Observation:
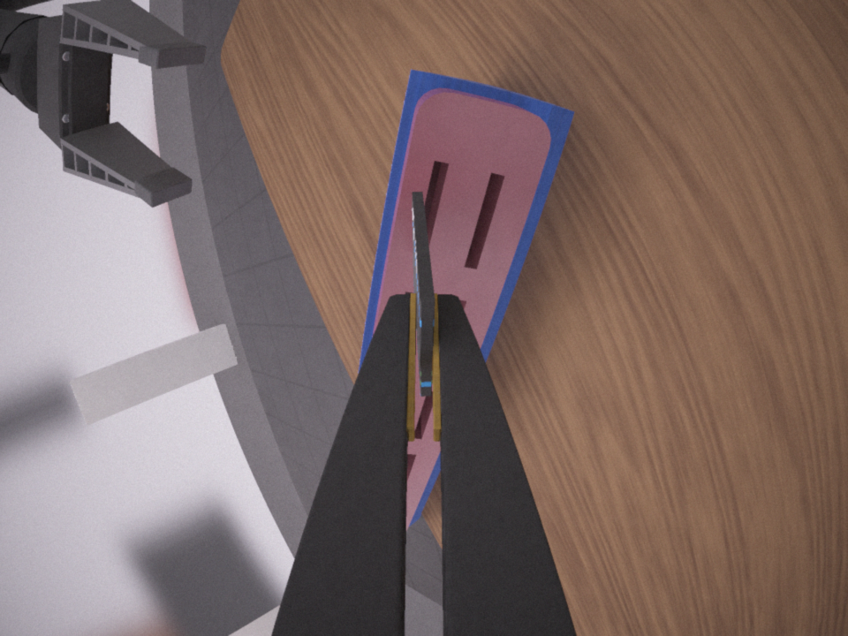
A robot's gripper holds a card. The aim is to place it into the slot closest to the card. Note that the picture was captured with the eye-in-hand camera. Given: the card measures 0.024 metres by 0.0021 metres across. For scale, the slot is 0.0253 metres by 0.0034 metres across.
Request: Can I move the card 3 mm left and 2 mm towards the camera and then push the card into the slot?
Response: No. That move goes the wrong way. Swing the card's tail end 10° towards the camera, pivoting on its leading end. Turn it 12° clockwise, as seen from its tail end. Shift the card 3 mm right and 2 mm towards the camera. Then guide it straight in.
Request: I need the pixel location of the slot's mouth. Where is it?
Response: (429, 213)
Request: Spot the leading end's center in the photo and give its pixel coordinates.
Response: (417, 239)
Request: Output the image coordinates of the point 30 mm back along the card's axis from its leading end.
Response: (425, 346)
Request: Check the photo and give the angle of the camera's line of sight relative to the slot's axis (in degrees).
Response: 22°
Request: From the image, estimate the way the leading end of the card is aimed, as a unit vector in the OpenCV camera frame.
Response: [-0.06, -0.71, 0.70]
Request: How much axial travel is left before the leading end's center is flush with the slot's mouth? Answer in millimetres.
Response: 9 mm
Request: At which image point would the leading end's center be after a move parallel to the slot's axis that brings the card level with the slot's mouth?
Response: (416, 223)
